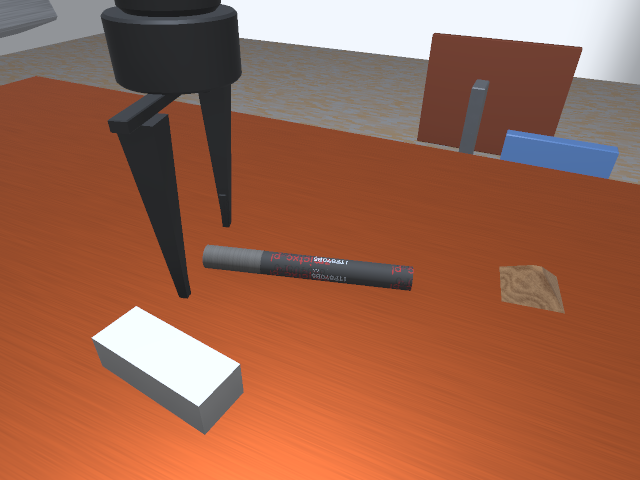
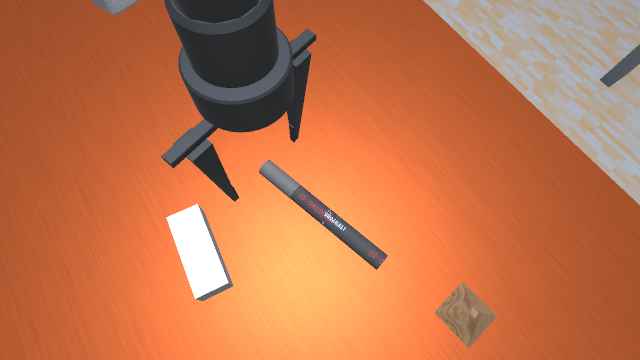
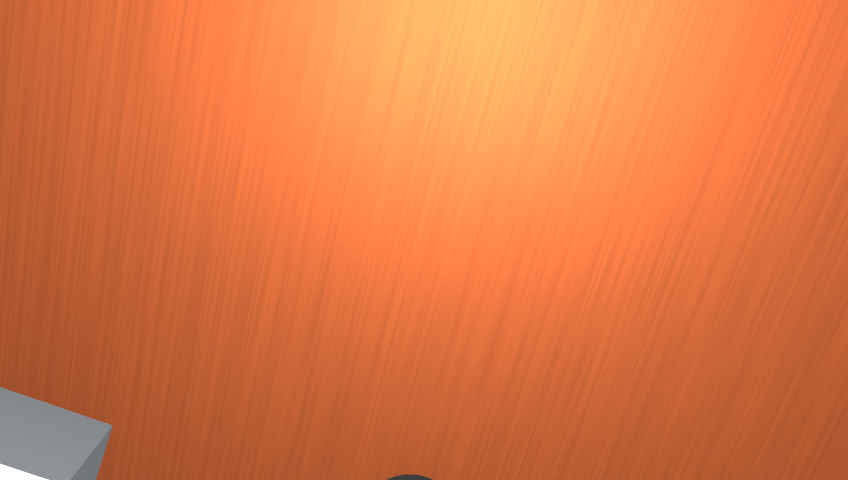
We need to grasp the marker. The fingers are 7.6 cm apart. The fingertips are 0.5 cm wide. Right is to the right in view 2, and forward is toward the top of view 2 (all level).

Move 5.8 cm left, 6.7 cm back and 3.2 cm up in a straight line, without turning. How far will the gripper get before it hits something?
About 3.1 cm
